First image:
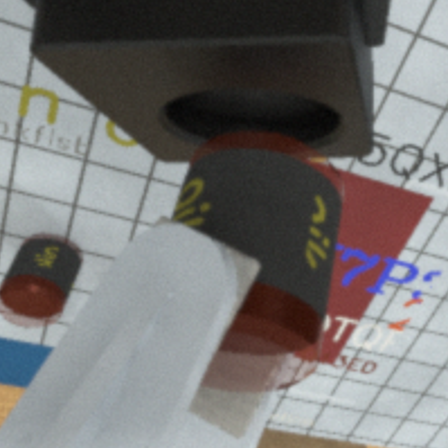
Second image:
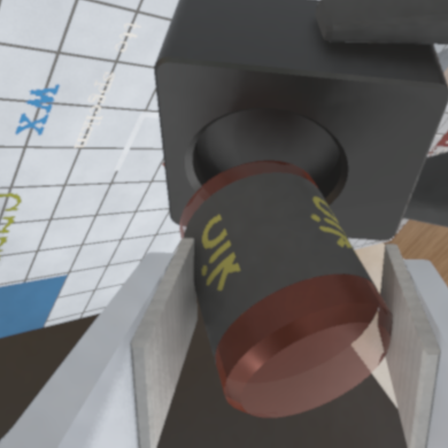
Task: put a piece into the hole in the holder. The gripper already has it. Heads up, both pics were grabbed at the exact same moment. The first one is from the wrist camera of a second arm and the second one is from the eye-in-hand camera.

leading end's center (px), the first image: (269, 174)
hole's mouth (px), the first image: (254, 125)
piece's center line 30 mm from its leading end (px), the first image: (236, 315)
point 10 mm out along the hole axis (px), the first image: (252, 174)
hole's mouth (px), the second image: (267, 172)
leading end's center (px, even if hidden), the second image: (248, 209)
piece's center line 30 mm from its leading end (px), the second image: (299, 328)
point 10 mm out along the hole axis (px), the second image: (264, 206)
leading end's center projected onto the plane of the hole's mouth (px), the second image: (251, 179)
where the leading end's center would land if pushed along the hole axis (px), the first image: (271, 131)
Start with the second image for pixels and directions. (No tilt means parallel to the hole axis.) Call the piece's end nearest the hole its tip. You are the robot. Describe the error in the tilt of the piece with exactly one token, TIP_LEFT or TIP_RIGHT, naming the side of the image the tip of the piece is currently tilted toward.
TIP_LEFT
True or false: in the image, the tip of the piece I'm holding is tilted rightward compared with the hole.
False
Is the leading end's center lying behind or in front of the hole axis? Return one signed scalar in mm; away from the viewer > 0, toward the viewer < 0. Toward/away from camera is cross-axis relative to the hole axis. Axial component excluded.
+2.6
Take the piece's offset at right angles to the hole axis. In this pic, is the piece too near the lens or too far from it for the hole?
Too far
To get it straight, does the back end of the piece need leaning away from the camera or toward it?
Away from the camera
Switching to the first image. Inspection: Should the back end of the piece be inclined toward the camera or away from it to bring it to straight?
The back end should be inclined 20° away from the camera.
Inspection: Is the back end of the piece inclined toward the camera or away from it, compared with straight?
The back end is inclined 20° toward the camera.
